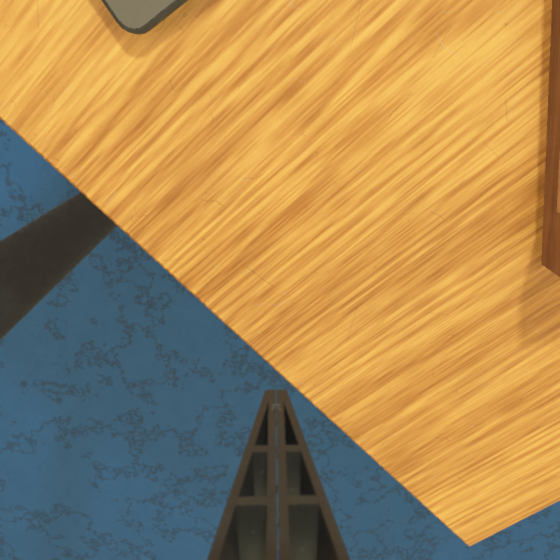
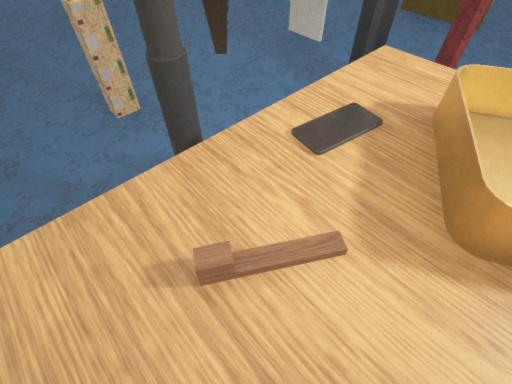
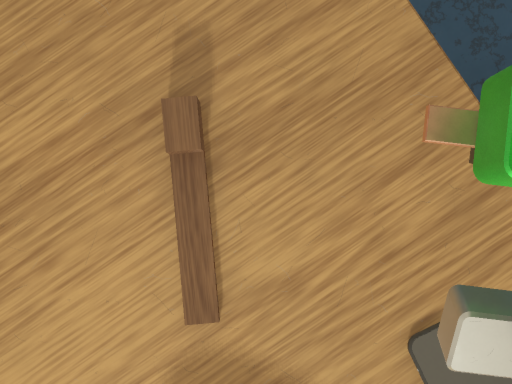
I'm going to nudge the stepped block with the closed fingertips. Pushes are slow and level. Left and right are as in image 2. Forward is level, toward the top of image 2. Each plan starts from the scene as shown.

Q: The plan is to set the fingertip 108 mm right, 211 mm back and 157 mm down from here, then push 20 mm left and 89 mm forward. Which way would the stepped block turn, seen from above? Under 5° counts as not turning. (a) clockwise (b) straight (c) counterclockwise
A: c

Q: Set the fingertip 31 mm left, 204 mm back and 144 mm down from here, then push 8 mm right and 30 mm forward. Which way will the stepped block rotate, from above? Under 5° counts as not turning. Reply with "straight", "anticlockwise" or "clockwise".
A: clockwise

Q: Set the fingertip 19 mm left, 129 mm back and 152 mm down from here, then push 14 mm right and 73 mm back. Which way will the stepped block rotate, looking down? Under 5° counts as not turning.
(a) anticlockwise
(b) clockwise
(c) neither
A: a

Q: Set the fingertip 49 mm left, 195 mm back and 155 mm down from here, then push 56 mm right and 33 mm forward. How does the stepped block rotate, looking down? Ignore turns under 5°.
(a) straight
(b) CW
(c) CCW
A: b

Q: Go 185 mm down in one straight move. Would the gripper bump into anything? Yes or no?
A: Yes

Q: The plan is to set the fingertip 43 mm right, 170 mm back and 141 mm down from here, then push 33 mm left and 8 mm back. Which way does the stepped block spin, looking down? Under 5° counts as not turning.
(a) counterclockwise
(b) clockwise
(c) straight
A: c

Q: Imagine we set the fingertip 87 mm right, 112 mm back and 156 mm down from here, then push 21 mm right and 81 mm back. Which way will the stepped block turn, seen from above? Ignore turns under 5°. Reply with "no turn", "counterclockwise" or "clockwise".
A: clockwise

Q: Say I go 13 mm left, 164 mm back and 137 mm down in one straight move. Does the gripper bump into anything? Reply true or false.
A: true

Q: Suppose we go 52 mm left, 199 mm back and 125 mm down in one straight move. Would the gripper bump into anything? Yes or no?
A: No

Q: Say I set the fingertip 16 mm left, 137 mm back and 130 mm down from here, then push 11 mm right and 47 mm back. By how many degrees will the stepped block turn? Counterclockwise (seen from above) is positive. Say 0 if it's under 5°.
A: 16

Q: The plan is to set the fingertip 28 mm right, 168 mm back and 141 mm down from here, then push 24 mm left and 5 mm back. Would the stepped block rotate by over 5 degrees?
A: No.

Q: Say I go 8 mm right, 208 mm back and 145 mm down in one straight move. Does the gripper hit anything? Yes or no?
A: Yes

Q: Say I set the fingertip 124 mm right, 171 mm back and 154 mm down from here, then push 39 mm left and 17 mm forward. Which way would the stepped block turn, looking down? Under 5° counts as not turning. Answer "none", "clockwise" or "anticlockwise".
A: anticlockwise

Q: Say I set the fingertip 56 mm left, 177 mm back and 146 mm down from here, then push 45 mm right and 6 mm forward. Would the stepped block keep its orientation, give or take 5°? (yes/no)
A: yes
